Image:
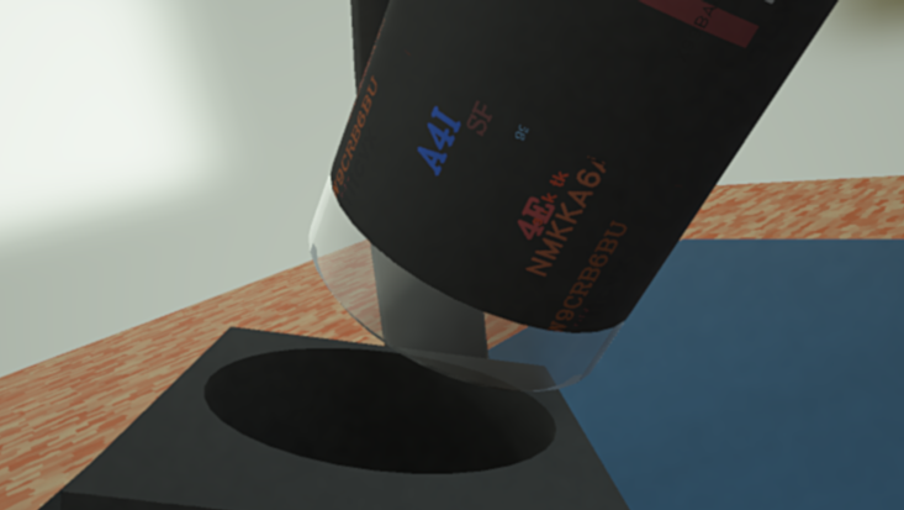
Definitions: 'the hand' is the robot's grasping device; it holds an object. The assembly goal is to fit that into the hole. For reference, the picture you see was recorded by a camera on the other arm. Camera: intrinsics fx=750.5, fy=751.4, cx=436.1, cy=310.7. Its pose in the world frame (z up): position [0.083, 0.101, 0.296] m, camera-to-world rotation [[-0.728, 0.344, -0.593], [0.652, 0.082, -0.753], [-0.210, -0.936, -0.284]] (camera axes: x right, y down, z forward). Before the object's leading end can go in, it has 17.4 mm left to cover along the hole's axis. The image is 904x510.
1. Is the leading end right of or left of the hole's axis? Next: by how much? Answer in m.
0.0100 m right
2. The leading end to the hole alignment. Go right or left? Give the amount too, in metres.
0.0100 m left
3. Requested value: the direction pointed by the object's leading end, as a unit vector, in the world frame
[0.23, -0.57, -0.79]
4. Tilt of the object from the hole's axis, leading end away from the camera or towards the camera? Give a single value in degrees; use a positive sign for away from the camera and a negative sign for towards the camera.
21
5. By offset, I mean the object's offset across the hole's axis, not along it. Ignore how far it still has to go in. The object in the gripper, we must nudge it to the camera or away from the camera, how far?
To the camera, 14.9 mm.
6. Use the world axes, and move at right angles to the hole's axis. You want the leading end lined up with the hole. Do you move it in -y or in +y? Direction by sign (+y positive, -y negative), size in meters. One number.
0.0047
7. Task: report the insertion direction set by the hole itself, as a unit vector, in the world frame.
[0.31, -0.17, -0.94]
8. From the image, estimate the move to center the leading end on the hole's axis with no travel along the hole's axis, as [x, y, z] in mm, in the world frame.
[16.7, 4.7, 4.7]
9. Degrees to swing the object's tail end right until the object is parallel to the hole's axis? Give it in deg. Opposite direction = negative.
-15
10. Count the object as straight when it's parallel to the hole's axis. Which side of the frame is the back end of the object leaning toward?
Right
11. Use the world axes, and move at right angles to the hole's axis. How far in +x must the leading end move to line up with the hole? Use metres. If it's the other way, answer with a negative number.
0.0167
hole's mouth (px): (384, 398)
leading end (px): (456, 289)
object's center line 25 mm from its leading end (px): (515, 170)
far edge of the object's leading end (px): (472, 230)
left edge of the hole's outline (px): (212, 374)
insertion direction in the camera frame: [-0.14, 0.97, 0.21]
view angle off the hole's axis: 71°
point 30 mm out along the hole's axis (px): (406, 220)
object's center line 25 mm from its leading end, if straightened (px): (476, 150)
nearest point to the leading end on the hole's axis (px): (397, 297)
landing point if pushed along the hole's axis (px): (443, 379)
